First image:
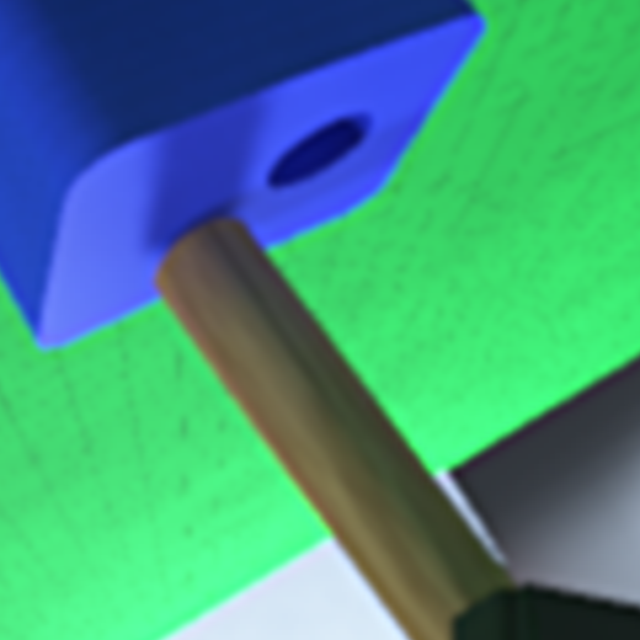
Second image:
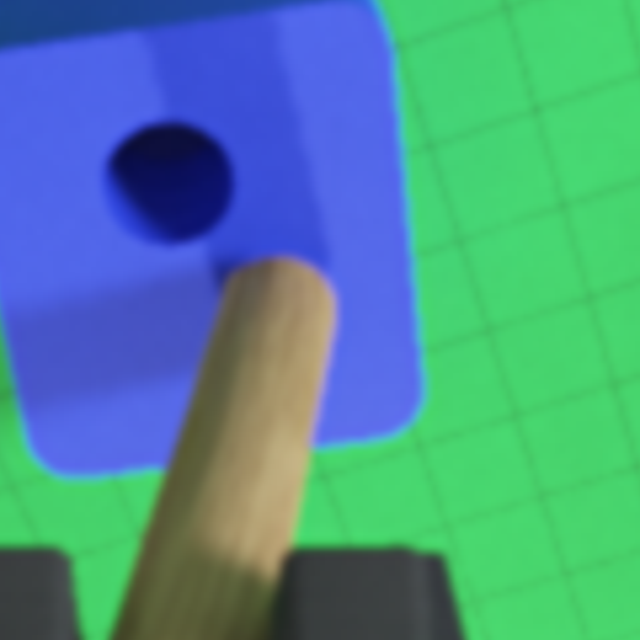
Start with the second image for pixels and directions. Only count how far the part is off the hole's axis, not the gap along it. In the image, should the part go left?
Yes

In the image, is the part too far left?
No

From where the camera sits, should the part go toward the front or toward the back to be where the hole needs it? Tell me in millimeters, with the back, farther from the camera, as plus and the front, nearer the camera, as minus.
-11.8 mm

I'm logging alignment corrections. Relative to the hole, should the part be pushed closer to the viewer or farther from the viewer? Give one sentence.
It should be pushed closer to the viewer.

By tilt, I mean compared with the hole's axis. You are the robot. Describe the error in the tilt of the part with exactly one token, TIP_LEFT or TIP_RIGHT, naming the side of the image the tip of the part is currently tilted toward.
TIP_RIGHT

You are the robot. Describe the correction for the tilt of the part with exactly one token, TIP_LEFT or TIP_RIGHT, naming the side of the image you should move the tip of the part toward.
TIP_LEFT
